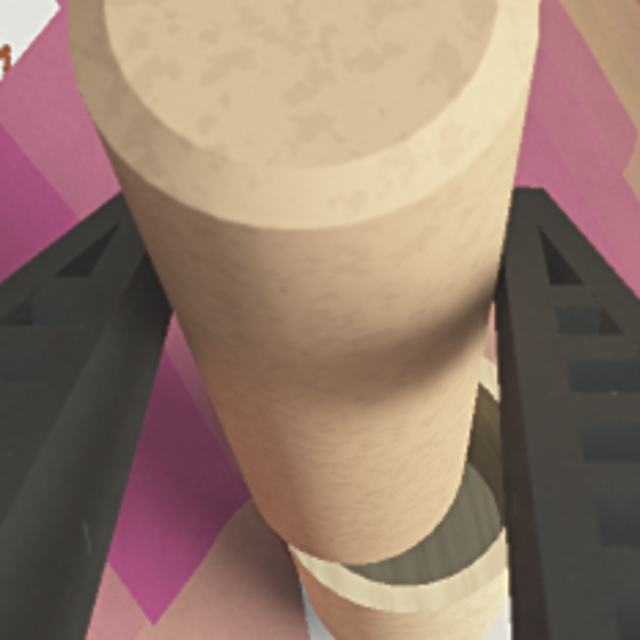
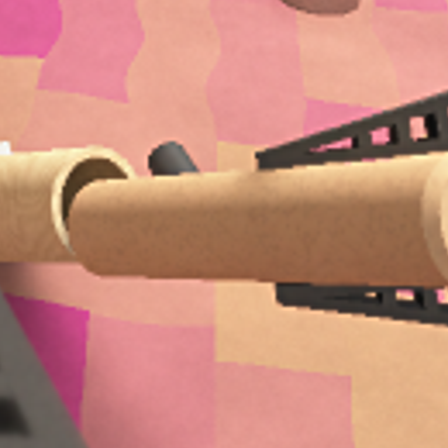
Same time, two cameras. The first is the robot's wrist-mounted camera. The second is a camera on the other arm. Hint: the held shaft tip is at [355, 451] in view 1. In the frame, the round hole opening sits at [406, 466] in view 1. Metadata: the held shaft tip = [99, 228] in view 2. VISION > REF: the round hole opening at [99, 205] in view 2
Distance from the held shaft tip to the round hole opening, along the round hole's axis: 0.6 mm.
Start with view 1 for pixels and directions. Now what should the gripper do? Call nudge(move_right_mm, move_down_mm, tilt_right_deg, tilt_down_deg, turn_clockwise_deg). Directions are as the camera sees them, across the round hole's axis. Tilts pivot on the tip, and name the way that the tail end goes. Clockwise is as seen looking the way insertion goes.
nudge(5.2, 1.3, 0, -1, 0)
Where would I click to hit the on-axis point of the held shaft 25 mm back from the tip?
[348, 389]
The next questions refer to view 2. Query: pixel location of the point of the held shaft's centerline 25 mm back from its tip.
[173, 227]
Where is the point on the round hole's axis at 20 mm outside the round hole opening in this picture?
[155, 203]
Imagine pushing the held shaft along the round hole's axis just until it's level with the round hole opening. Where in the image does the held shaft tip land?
[97, 228]
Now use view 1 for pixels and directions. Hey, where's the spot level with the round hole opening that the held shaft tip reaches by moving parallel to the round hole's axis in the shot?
[355, 453]
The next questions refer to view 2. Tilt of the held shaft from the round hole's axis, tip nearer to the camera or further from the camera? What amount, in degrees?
Nearer, 1°
